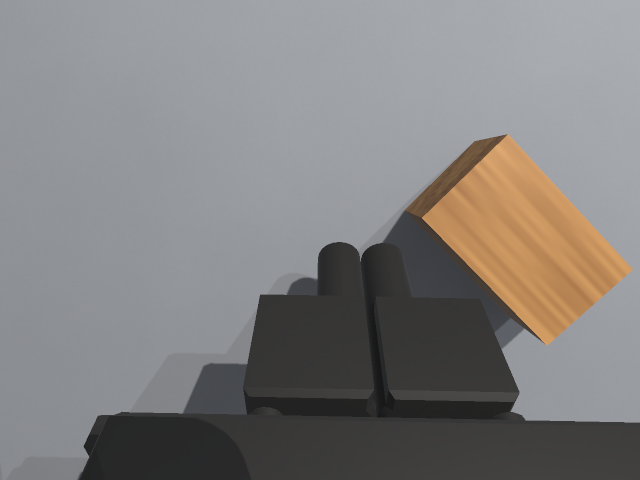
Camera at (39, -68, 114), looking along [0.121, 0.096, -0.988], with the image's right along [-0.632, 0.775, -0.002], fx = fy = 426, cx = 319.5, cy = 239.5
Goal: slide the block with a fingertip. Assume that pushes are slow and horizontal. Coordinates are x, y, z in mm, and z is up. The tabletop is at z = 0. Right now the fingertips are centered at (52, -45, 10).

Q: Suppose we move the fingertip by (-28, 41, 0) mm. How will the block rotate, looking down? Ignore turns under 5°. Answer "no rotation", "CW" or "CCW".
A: CCW

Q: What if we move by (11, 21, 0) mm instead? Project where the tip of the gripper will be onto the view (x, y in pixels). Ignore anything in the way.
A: (395, 353)

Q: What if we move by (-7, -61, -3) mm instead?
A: (181, 90)
